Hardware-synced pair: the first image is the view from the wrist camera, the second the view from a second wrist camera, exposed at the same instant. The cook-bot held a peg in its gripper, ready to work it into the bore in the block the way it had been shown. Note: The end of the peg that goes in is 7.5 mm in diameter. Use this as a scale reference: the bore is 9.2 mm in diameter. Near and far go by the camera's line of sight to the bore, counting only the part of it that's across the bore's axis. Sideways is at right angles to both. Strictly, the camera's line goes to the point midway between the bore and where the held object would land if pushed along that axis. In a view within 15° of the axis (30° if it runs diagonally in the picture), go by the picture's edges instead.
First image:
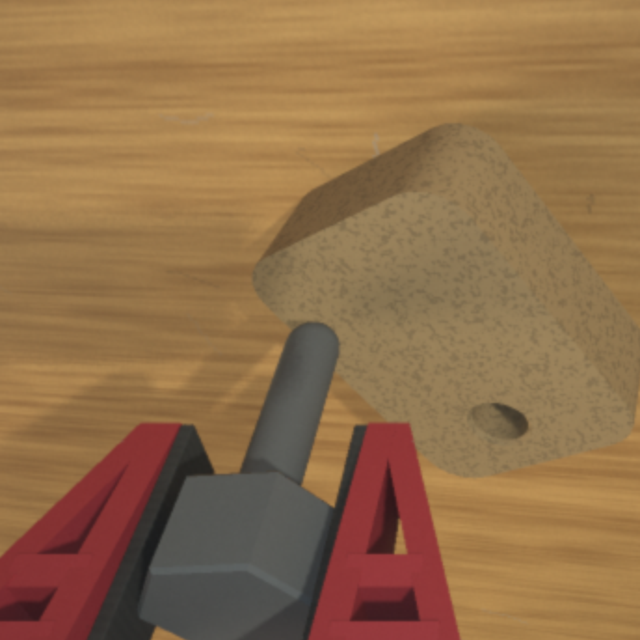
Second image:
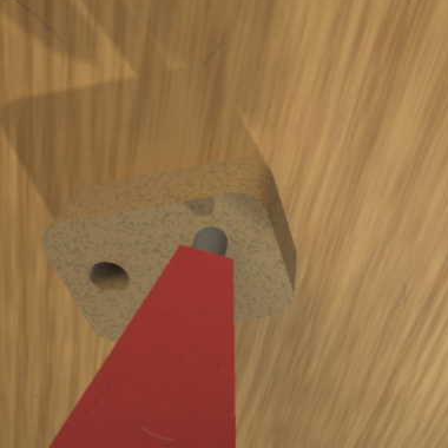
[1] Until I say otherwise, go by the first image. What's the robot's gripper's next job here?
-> Tilt the peg's tail end 9.3° left and 3.8° away from the camera, pivoting on its tip. Shift the peg 30.4 mm right and 9.6 mm away from the camera. Then slide it straight in.
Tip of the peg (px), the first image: x=318, y=329
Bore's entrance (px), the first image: x=499, y=424
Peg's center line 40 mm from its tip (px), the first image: x=231, y=602
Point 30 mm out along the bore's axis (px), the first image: x=444, y=610
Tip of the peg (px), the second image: x=214, y=231
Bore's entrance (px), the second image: x=107, y=278
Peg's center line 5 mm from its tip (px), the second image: x=209, y=248
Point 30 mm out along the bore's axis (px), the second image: x=52, y=383
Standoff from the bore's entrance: 2.9 mm
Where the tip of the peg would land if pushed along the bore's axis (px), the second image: x=216, y=224
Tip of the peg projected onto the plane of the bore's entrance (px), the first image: x=326, y=315
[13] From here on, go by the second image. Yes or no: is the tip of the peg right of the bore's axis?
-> Yes
